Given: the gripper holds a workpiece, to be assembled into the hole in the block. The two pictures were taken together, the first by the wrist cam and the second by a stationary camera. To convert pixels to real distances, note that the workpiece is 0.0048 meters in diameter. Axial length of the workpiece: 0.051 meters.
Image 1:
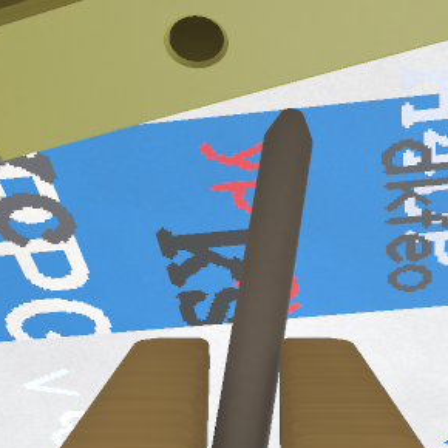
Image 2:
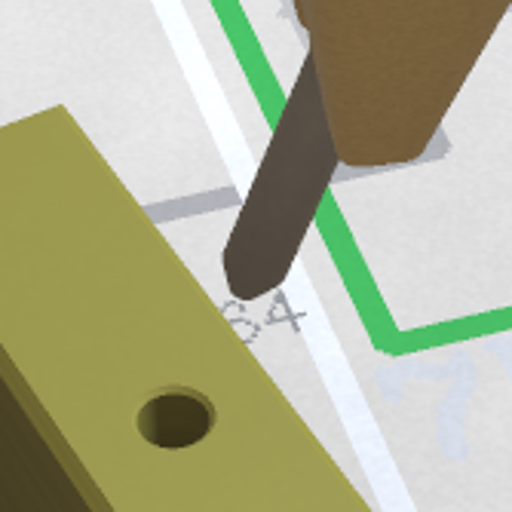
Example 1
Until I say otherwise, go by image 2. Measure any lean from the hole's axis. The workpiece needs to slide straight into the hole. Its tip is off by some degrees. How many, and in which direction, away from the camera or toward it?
6.3 degrees, away from the camera.
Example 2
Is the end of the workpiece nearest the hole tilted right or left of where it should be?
left
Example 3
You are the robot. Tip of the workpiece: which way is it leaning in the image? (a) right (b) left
b
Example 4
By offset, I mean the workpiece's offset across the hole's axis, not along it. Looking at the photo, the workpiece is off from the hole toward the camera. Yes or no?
No
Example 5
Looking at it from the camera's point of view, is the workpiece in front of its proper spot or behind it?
behind
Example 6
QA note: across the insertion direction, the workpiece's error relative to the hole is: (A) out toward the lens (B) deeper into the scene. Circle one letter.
B
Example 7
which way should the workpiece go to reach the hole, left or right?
left
